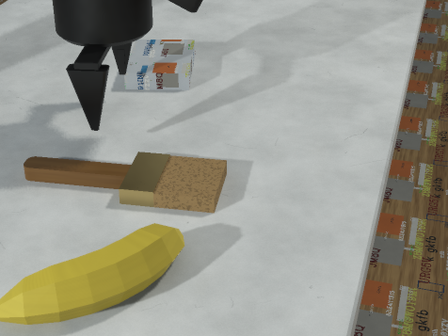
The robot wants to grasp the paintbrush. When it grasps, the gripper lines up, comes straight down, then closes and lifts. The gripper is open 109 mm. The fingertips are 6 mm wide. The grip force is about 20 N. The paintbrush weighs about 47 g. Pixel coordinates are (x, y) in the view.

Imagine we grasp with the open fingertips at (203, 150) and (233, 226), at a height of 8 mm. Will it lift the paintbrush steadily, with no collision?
No
